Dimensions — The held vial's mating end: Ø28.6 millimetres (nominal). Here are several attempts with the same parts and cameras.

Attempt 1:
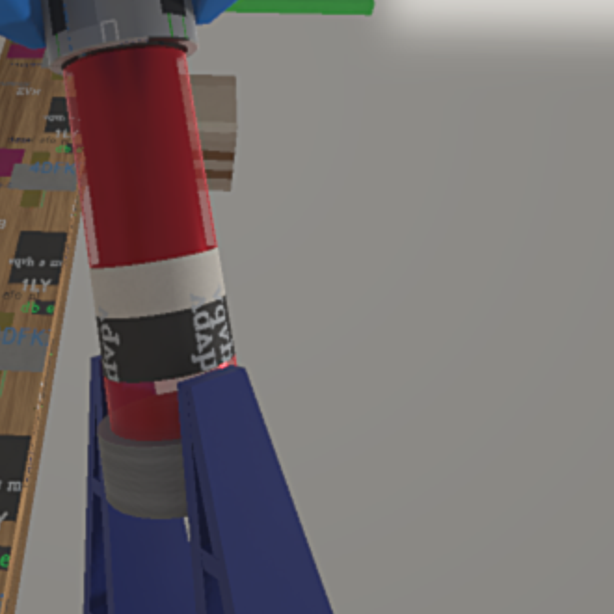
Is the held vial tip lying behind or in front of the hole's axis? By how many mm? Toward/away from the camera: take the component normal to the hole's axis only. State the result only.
0 mm
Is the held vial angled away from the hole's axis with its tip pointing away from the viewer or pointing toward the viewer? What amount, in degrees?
0°
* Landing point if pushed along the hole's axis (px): [123, 59]

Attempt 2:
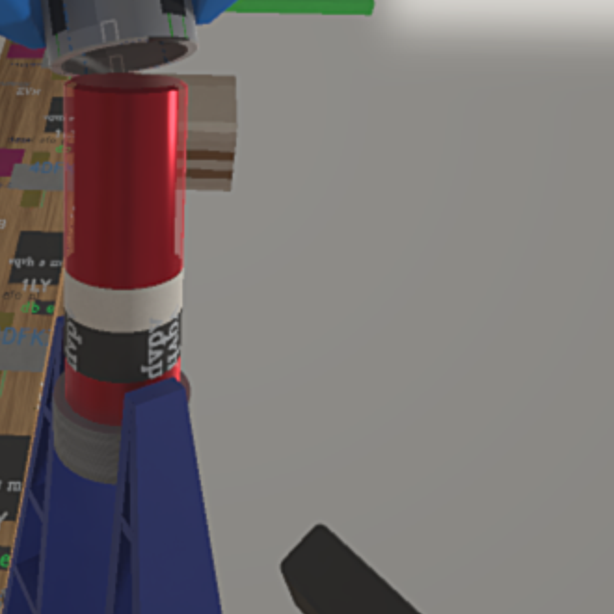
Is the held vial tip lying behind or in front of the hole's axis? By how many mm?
0 mm
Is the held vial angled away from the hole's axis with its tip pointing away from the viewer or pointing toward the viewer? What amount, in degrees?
19° toward
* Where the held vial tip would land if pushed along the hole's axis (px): [123, 59]

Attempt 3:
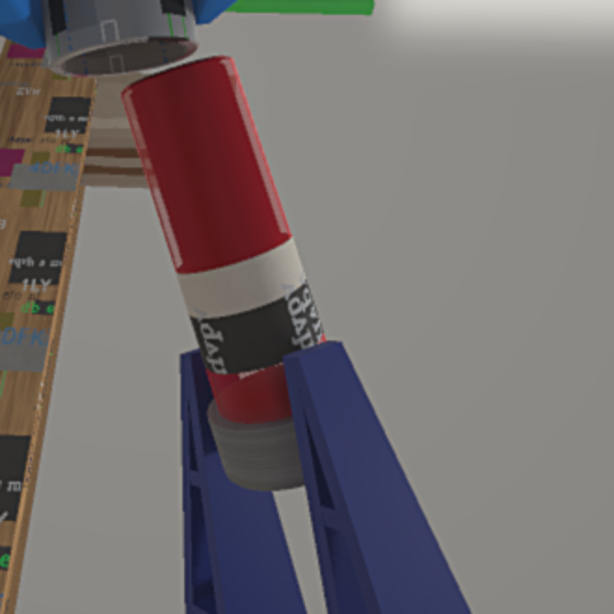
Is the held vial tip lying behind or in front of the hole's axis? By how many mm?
7 mm behind
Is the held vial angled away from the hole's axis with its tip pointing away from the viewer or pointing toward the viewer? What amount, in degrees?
4° toward
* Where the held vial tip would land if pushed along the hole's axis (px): [172, 58]

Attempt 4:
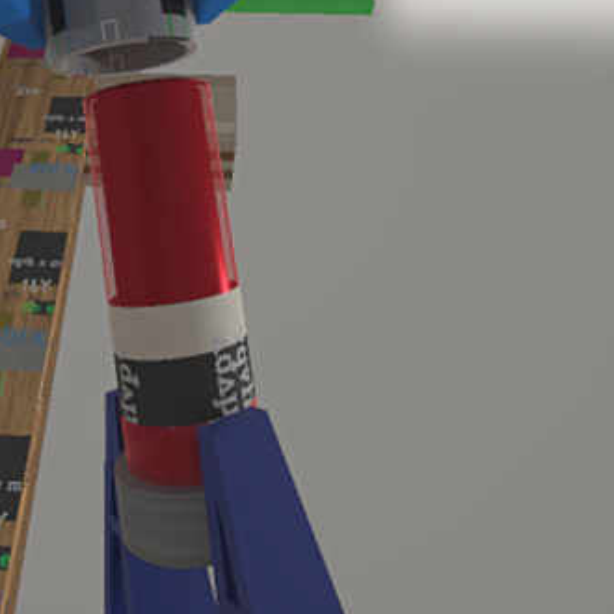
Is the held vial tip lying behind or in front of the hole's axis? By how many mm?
3 mm in front
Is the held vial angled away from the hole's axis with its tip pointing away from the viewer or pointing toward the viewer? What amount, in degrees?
1° toward
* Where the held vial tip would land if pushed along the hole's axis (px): [140, 54]

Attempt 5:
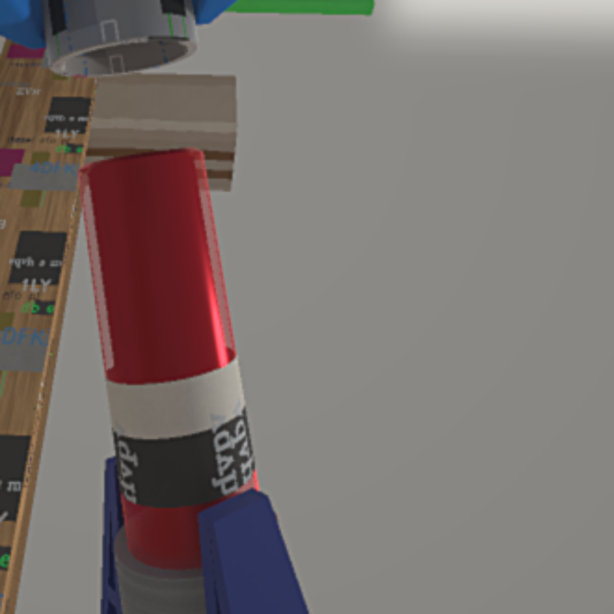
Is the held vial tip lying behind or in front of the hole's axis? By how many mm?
0 mm
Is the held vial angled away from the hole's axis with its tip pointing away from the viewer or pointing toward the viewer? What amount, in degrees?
0°
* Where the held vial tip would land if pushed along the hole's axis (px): [125, 59]

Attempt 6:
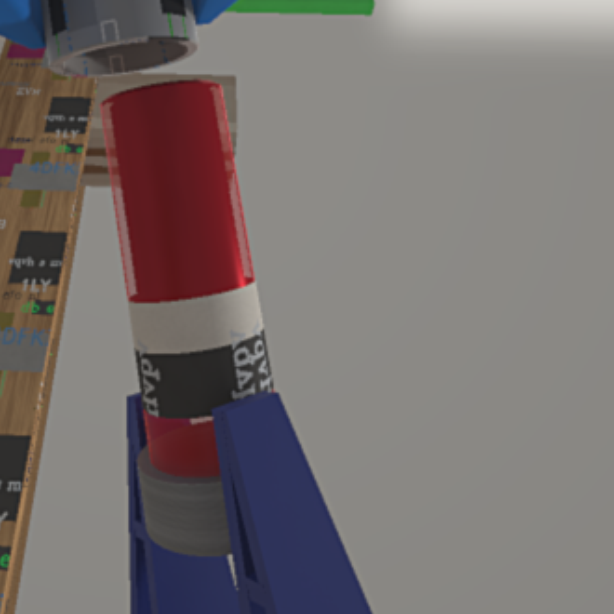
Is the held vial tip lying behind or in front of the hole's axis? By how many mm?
2 mm behind
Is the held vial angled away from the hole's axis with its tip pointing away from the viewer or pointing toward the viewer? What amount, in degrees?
0°
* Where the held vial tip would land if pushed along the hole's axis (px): [154, 57]

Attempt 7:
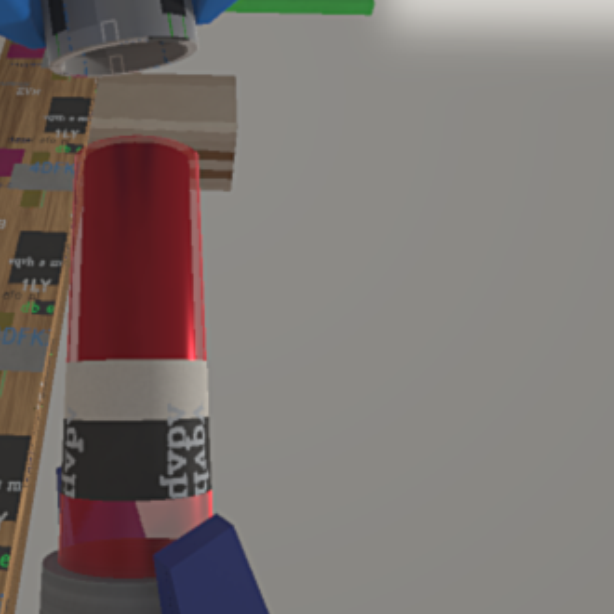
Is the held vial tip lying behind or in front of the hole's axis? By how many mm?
4 mm behind
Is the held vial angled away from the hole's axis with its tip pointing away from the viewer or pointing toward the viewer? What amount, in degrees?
15° away
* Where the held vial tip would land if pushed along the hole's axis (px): [123, 63]

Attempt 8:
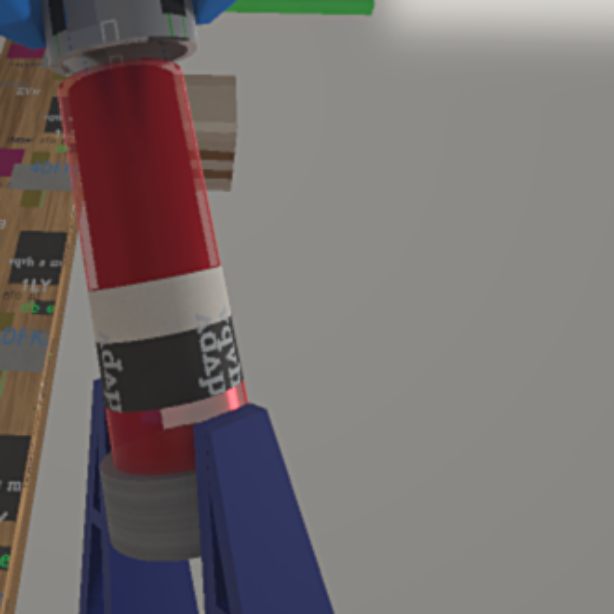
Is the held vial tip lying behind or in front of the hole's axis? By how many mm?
2 mm in front
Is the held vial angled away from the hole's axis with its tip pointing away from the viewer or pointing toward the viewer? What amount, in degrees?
4° away
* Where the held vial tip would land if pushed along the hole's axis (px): [116, 58]
